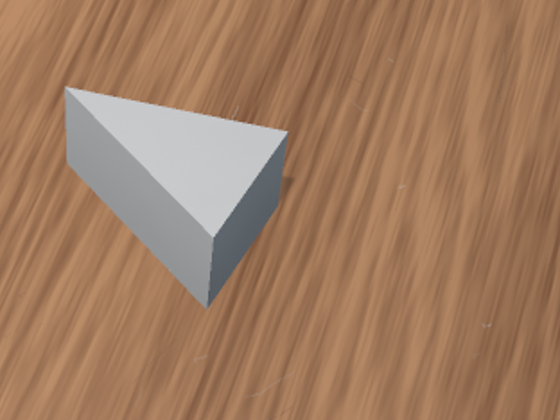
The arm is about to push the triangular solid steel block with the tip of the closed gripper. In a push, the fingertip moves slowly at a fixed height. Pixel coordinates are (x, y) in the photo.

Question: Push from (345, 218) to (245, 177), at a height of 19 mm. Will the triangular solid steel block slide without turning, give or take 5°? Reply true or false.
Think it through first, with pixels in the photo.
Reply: In the photo, it goes mostly left.
The center of mass is at (185, 188).
The push's line passes above the center of mass.
Pushing left, above the center of mass, turns it counterclockwise.
Answer: false
